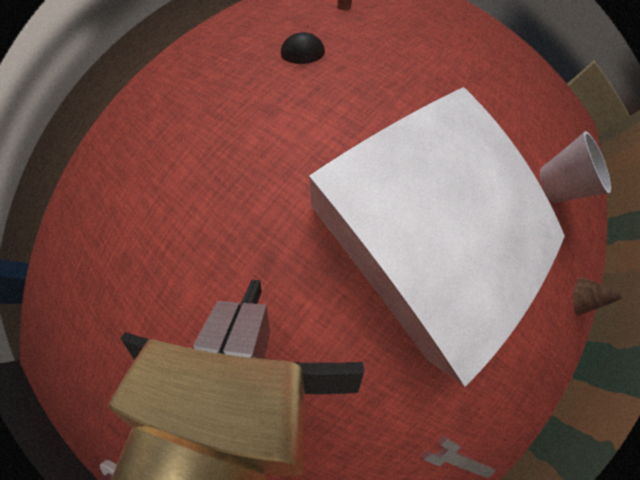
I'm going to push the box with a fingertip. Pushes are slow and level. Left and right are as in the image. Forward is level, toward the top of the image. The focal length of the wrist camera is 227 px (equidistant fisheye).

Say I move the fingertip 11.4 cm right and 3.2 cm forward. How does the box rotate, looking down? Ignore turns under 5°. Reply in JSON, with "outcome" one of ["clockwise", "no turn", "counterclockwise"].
{"outcome": "no turn"}

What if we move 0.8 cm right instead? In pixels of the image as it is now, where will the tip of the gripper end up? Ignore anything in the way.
(267, 286)
